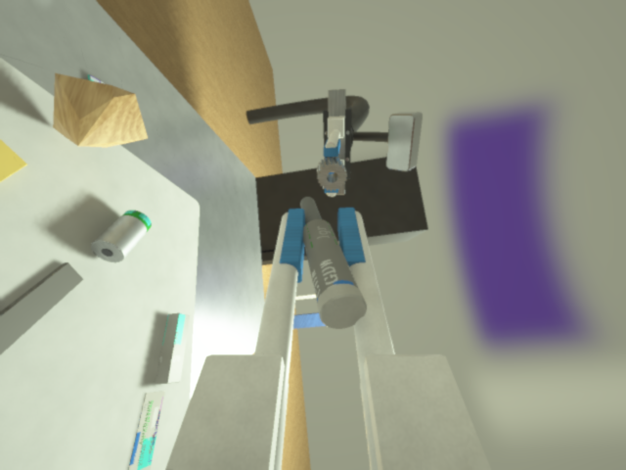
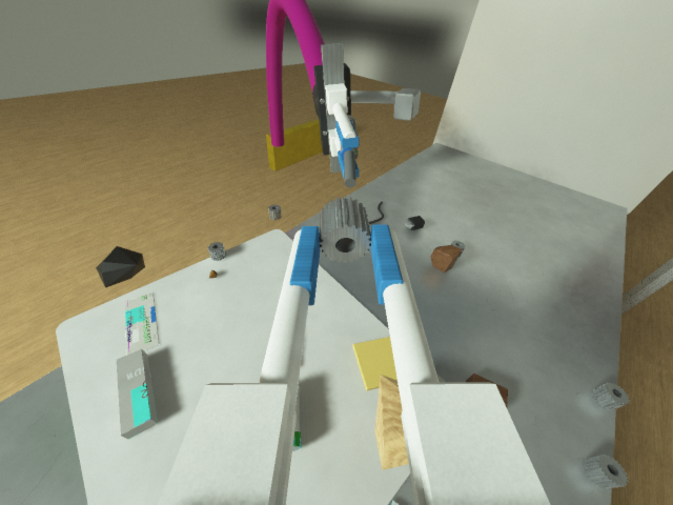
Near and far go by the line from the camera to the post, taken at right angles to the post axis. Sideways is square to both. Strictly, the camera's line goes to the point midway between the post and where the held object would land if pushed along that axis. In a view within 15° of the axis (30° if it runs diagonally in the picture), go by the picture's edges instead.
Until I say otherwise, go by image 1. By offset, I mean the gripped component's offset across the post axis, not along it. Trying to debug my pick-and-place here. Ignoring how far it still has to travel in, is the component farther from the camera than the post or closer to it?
Farther
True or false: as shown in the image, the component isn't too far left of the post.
True
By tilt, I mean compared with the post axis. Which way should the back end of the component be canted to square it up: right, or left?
It should be canted left.
